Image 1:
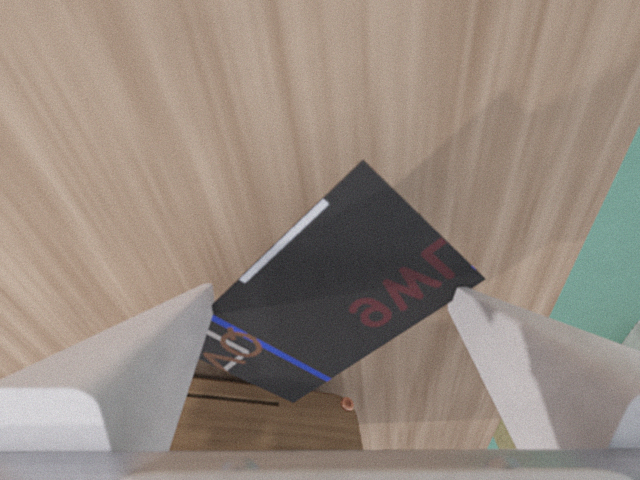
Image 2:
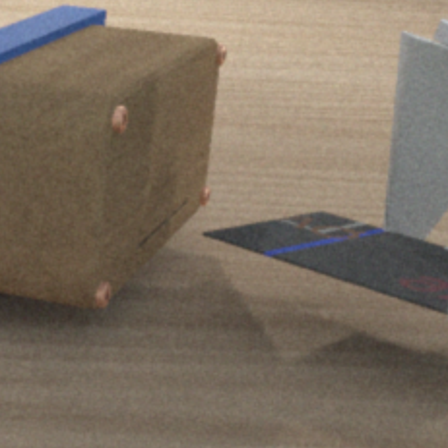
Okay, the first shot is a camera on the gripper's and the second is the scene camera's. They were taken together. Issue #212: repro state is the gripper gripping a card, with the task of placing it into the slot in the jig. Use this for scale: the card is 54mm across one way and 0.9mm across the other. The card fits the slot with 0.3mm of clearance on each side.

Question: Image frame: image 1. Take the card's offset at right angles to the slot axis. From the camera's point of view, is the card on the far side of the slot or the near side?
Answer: The near side
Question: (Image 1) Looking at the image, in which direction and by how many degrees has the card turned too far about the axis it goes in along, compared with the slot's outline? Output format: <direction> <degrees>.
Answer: clockwise 3
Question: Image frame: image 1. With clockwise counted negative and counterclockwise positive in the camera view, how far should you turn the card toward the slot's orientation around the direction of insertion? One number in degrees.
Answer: +3°
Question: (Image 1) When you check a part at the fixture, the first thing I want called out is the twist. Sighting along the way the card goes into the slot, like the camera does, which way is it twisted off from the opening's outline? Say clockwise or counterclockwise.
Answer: clockwise
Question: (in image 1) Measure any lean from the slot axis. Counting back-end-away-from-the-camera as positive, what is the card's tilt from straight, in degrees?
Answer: 5 degrees
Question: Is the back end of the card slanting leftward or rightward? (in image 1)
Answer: It slants rightward.
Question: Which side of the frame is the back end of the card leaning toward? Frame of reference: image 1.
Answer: Right
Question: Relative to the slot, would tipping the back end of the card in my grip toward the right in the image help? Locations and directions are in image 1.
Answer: No
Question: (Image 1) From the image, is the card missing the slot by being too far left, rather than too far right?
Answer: No
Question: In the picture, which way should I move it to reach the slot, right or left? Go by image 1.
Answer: left
